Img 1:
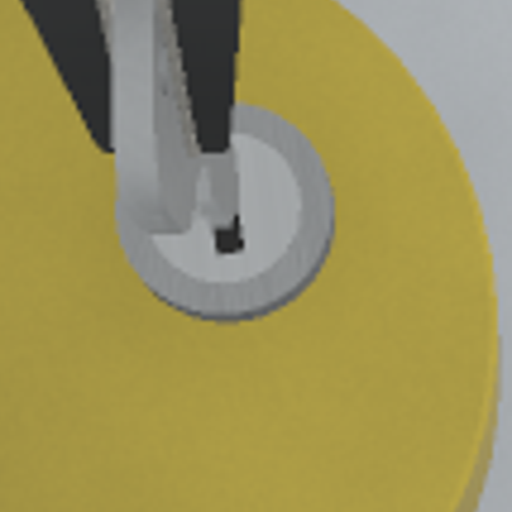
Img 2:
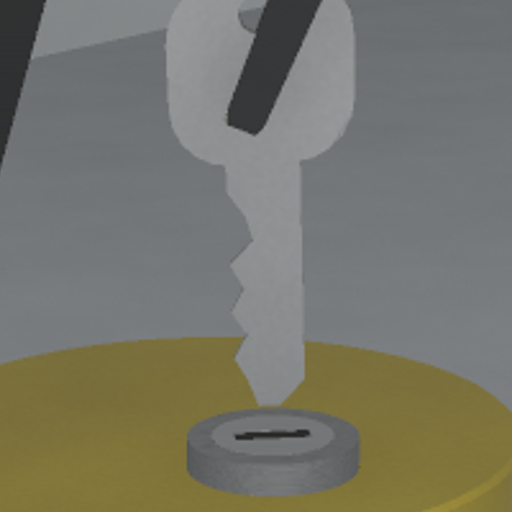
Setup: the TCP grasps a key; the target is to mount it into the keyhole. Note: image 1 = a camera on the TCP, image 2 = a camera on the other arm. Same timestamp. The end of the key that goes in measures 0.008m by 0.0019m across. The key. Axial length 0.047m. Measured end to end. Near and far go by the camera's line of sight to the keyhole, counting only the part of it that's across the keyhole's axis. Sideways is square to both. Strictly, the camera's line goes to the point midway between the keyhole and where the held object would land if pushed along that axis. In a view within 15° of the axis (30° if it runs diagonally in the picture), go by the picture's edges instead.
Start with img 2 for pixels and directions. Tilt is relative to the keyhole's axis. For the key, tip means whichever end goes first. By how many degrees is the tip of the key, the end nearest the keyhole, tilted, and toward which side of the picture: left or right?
2° to the right
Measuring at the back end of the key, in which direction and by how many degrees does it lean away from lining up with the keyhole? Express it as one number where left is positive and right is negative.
+2°
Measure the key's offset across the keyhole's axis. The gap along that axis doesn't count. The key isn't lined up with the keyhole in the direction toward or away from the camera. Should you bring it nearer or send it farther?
Farther
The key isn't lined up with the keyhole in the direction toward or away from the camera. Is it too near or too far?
Too near
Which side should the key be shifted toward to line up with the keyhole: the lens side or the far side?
the far side
